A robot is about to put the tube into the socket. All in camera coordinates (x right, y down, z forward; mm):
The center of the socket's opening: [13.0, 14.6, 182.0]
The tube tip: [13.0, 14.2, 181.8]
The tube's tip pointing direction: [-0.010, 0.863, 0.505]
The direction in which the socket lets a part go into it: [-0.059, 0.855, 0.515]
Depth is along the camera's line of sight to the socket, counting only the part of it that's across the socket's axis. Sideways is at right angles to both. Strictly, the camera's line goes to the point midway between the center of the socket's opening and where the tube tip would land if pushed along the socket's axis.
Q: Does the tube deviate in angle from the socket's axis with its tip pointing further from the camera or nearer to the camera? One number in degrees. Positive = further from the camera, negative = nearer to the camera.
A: 0
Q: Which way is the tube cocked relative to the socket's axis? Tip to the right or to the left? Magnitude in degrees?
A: 3 degrees right
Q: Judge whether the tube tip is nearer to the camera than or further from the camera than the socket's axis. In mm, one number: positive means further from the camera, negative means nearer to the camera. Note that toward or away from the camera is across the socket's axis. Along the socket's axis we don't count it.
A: 0
